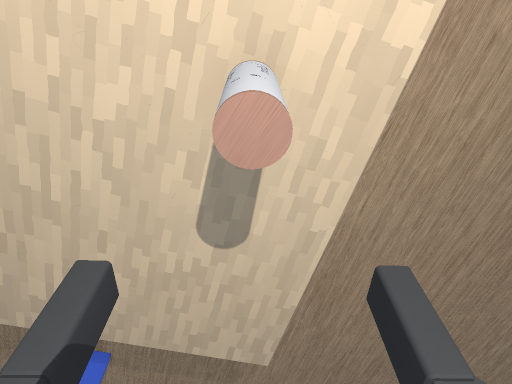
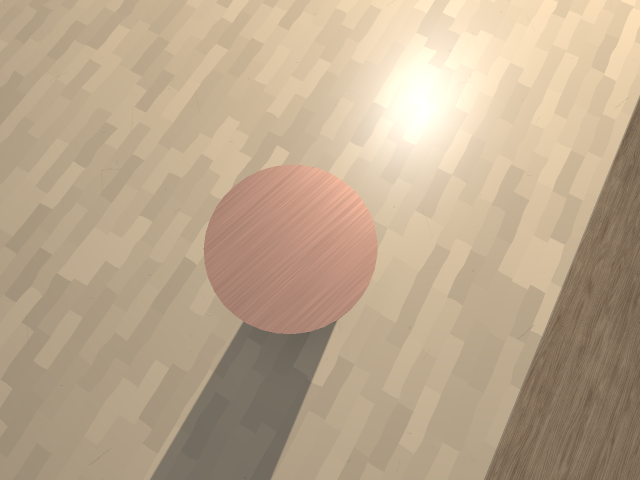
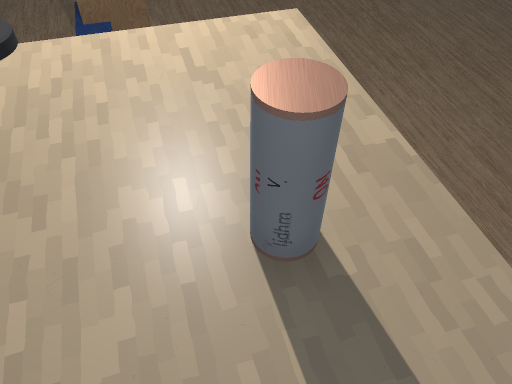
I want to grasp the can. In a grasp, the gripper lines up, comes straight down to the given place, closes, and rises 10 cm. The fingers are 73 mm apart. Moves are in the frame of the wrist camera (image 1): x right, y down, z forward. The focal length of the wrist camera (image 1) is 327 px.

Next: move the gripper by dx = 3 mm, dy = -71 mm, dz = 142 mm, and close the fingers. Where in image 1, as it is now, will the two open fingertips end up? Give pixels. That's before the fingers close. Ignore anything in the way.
(205, 127) and (306, 130)

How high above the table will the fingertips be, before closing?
112 mm

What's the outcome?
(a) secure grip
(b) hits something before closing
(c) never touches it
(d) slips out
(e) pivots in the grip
a

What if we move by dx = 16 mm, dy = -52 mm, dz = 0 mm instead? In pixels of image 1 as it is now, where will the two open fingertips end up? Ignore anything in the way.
(173, 96) and (425, 104)

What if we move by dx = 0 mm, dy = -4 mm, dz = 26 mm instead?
(147, 249) and (345, 253)

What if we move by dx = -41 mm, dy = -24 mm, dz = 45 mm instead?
(65, 194) and (238, 198)
